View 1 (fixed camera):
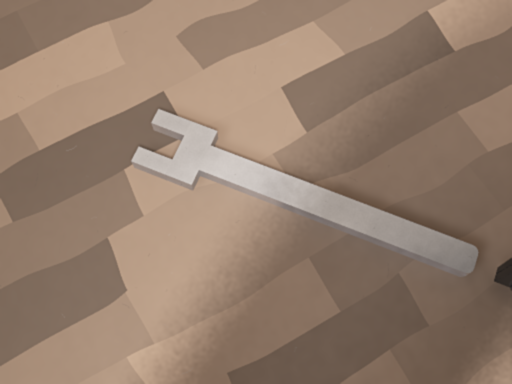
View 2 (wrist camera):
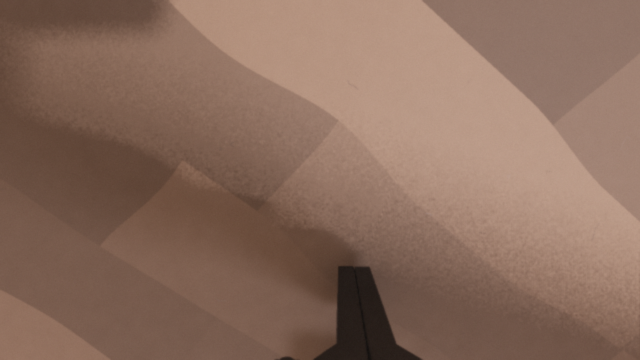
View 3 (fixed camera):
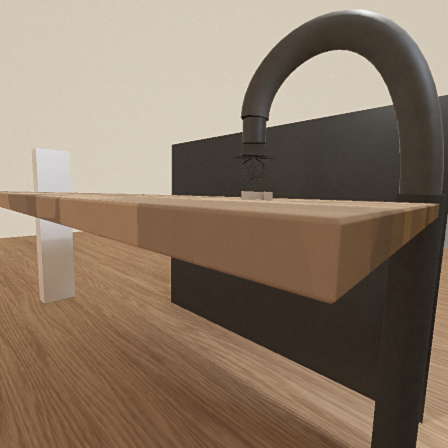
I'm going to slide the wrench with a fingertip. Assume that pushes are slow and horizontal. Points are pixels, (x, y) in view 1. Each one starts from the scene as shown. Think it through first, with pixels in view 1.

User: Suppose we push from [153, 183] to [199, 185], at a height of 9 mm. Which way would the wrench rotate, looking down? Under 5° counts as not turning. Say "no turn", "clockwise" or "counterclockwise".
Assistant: Center of mass: [288, 192]
Looking along the push, its line passes 3 mm left of the center of mass.
That leaves almost no lever to turn it.
Answer: no turn

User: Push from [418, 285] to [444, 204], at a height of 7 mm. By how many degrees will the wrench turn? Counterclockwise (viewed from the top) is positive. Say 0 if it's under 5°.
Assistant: Center of mass: [288, 192]
Looking along the push, its line passes 118 mm right of the center of mass.
Pushing on the right turns it counterclockwise.
Answer: 18

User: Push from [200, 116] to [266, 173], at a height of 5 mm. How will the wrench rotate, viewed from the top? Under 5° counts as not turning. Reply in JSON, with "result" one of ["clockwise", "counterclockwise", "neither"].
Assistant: Center of mass: [288, 192]
The line of the push goes through the center of mass.
That leaves almost no lever to turn it.
Answer: {"result": "neither"}
